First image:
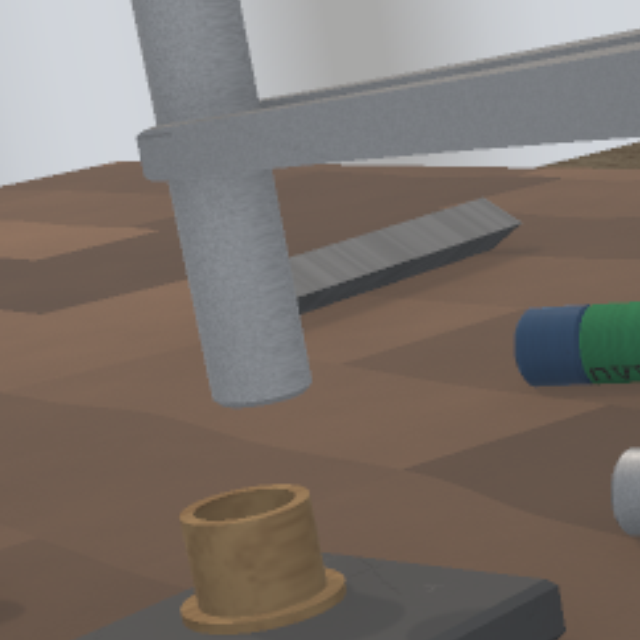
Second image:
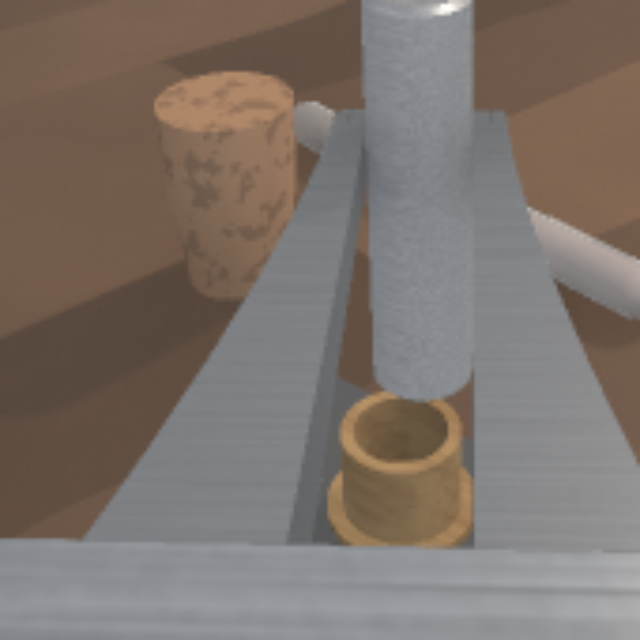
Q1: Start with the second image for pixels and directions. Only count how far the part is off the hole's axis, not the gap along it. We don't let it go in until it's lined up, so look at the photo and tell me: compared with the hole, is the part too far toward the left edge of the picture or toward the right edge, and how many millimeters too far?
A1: Toward the right edge, 2.7 mm
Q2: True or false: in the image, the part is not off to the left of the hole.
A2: True
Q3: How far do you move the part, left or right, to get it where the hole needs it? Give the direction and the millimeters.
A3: 2.7 mm left
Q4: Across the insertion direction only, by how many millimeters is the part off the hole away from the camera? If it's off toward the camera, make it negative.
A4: -3.9 mm
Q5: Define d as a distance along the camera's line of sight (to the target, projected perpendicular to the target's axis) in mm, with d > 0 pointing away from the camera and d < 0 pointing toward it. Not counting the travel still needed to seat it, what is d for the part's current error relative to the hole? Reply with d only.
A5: -3.9
